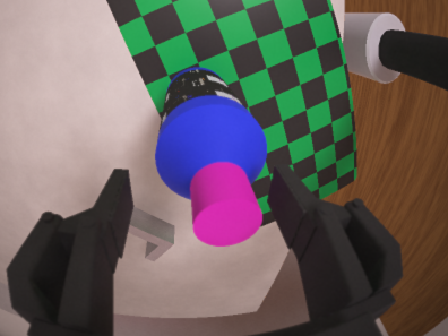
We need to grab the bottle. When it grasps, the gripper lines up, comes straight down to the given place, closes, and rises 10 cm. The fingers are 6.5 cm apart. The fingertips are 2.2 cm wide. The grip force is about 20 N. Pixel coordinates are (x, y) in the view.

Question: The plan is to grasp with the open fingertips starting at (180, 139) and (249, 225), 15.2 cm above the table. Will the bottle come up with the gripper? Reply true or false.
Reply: true
